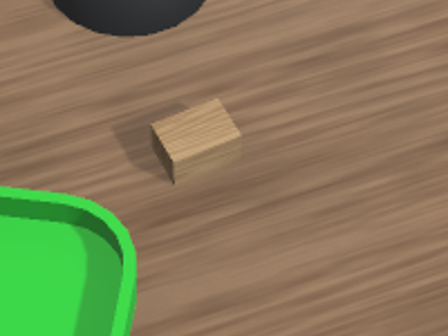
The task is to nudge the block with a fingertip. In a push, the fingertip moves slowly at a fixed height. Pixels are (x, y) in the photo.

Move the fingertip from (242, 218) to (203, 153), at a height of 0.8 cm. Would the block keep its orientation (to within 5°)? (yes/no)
yes
